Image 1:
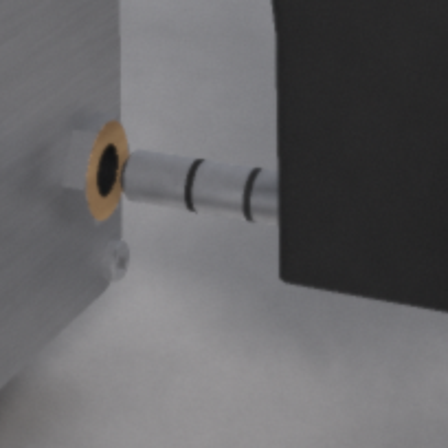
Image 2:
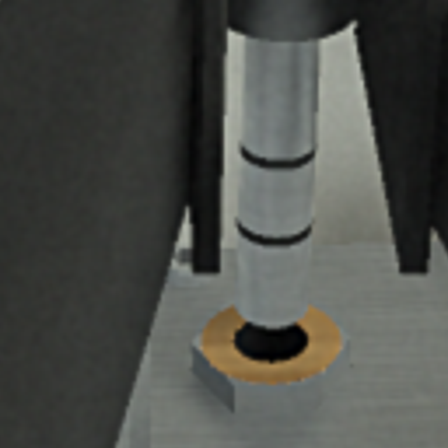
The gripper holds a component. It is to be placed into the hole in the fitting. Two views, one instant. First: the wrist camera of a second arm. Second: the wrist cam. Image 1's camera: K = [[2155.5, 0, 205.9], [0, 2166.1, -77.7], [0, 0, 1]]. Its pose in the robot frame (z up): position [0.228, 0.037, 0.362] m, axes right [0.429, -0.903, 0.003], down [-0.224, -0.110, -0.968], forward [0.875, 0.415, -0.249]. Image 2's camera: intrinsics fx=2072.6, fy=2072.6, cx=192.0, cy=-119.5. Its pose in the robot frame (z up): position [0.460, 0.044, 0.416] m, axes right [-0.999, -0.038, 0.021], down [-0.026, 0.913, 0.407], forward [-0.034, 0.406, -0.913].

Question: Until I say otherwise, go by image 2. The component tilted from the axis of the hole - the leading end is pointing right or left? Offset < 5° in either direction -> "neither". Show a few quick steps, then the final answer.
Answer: Leading end at [270, 313]
30 mm back along its center line: [283, 6]
If it were straight, that would be at [266, 5]
The difference has a component of 17.0 px right
At about 12.41 px/mm, that's 17.0 / 12.41 = 1.4 mm
Its rear end leans asin(1.4 / 30) = 3° that way, so its leading end points left
Final answer: neither
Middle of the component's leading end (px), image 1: [128, 174]
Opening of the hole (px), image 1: [107, 170]
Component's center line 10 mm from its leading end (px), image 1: [203, 186]
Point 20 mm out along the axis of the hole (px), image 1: [261, 193]
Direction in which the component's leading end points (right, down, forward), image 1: [-0.91, -0.10, 0.40]
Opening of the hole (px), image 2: [271, 340]
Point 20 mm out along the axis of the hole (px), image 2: [268, 142]
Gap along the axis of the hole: 2.8 mm
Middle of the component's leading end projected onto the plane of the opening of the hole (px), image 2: [271, 339]
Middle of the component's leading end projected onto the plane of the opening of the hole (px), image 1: [107, 170]
